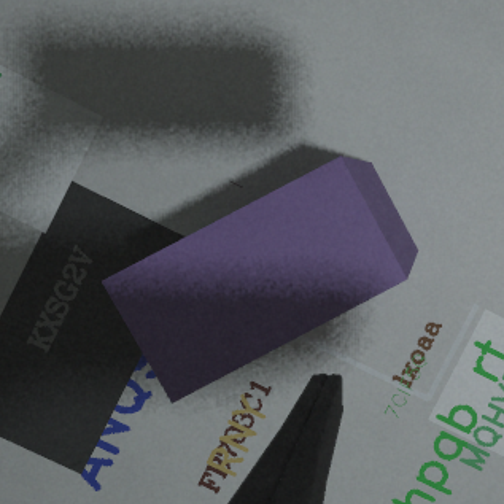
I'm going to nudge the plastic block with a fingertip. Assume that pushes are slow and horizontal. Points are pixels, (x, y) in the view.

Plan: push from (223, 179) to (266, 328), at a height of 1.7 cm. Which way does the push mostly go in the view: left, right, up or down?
down

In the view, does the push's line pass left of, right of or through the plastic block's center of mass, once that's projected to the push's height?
Left of it

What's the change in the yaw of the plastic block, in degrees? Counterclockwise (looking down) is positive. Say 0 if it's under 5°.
56
